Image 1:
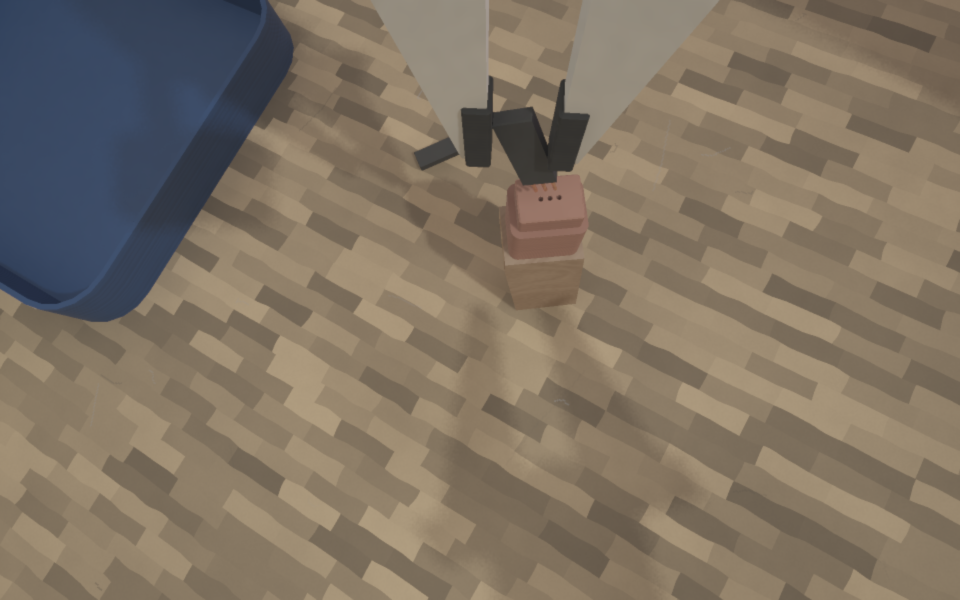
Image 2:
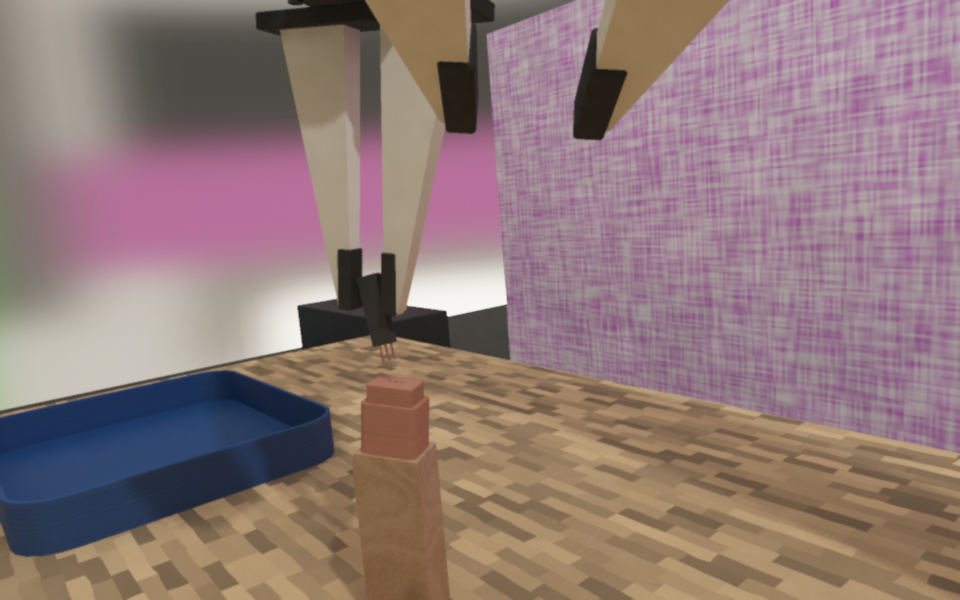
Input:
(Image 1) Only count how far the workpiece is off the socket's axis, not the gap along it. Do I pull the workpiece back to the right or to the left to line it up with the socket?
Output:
right

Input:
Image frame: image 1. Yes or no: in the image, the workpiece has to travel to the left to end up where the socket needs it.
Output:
No

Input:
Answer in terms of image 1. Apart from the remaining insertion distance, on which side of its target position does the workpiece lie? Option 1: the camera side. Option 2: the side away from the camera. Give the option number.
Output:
1

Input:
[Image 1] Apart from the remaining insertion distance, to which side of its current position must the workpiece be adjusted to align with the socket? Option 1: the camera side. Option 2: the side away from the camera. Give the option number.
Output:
2

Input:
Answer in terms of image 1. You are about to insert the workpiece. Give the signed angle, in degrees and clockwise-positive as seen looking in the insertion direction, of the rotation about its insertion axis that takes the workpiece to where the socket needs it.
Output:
-8°

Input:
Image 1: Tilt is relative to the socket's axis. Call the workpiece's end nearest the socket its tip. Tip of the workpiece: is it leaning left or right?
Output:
Right.

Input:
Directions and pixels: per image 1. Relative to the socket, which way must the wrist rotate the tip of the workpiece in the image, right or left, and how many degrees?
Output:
Left, 18 degrees

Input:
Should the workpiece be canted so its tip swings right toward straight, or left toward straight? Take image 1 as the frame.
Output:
Left
